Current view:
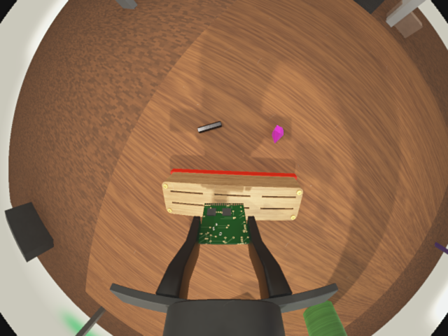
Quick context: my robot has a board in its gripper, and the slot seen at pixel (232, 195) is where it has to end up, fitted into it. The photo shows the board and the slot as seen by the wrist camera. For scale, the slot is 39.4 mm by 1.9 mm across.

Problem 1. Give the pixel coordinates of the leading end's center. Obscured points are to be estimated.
[224, 203]
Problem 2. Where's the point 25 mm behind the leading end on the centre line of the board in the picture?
[224, 220]
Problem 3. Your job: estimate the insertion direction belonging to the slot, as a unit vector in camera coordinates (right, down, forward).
[0.10, -0.35, 0.93]
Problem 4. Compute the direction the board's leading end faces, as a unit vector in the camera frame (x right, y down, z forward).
[0.00, -0.42, 0.91]
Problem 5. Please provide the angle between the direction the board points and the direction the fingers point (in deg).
0
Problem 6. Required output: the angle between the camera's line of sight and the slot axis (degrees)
30
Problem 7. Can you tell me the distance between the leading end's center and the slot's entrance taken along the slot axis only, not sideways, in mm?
16.5
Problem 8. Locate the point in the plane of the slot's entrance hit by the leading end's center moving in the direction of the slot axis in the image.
[225, 195]
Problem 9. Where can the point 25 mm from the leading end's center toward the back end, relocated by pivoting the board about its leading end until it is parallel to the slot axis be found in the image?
[221, 218]
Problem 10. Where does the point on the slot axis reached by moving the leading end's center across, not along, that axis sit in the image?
[231, 203]
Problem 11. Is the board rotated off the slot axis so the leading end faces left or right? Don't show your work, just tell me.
left
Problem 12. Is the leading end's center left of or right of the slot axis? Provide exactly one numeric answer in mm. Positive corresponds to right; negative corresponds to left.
-7.2
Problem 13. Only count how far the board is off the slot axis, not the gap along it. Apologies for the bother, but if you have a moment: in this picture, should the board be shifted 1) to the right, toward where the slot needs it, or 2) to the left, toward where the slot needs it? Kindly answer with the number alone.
1
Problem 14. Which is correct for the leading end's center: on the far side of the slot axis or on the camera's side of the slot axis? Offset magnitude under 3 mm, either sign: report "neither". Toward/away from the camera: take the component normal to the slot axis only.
neither
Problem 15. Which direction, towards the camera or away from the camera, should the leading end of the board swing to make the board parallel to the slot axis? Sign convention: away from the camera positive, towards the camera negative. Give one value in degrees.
+3
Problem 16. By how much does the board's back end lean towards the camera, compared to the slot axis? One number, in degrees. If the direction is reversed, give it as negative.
-3
